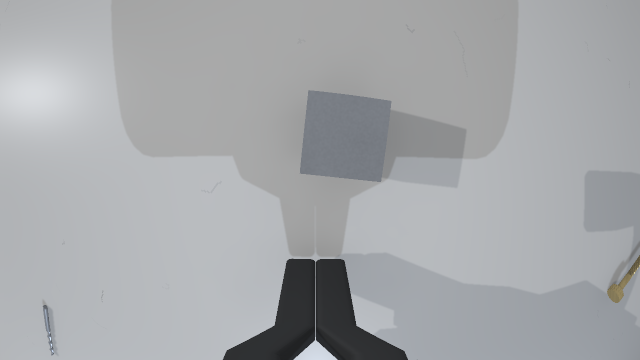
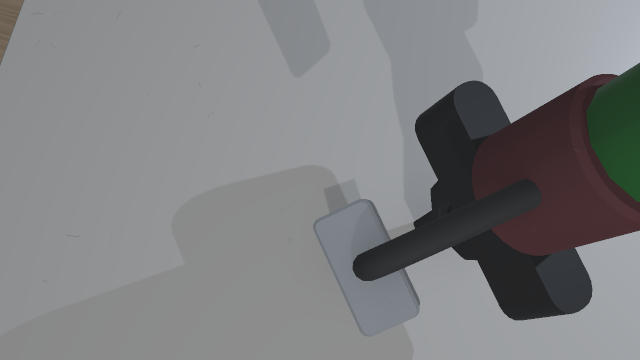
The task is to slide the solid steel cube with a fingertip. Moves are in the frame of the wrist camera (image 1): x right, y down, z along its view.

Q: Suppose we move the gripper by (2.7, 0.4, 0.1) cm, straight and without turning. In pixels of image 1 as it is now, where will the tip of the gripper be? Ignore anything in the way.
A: (390, 279)

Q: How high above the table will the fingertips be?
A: 0.9 cm

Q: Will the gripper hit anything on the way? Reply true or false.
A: false

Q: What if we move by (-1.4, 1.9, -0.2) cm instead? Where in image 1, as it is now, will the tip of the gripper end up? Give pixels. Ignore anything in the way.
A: (276, 320)
